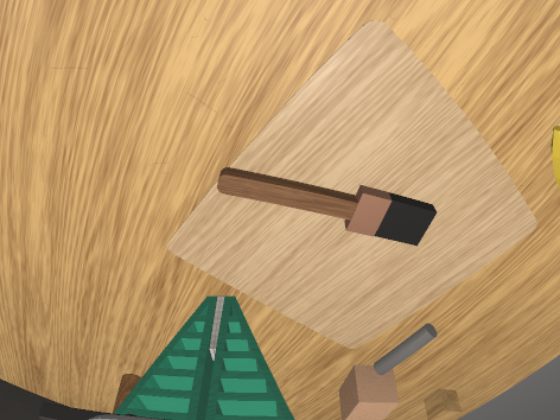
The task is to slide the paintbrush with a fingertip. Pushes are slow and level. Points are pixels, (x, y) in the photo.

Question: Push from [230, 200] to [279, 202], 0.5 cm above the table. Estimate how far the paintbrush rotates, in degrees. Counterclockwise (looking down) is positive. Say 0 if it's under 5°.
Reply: 0
